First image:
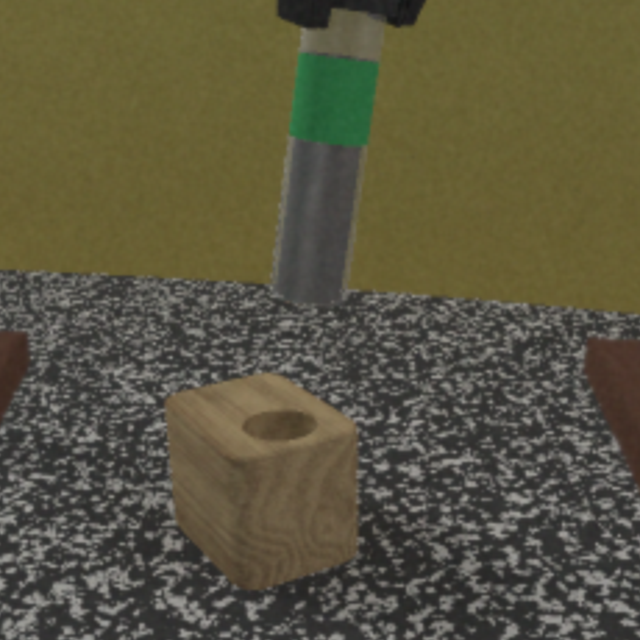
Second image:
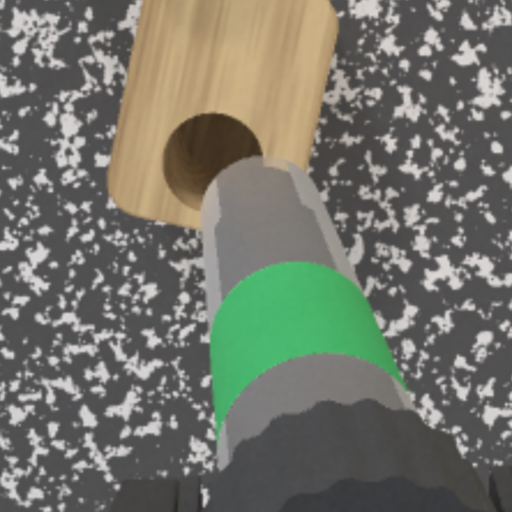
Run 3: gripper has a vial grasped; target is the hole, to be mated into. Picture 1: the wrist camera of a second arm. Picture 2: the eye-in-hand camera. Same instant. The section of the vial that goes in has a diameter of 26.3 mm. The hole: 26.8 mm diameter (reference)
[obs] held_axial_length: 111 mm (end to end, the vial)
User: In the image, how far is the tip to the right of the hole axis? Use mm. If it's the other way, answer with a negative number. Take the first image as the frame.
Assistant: 11.0
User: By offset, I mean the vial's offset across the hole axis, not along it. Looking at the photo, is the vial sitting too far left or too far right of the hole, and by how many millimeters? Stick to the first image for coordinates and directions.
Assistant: Too far right, 11.0 mm
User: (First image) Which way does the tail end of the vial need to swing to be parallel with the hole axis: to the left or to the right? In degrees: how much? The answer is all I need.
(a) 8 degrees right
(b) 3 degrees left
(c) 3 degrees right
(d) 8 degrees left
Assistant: d
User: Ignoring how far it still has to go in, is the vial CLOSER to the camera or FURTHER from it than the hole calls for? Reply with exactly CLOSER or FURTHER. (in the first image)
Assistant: FURTHER
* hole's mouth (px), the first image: [280, 425]
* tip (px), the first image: [307, 296]
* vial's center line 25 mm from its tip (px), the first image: [316, 226]
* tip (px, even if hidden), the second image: [261, 213]
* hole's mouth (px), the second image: [212, 163]
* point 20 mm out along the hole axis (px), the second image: [207, 181]
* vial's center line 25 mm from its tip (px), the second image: [273, 261]
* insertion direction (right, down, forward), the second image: [0.02, -0.08, 1.00]
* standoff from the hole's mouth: 44.4 mm
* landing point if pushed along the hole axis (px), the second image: [264, 168]
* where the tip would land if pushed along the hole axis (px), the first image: [310, 415]
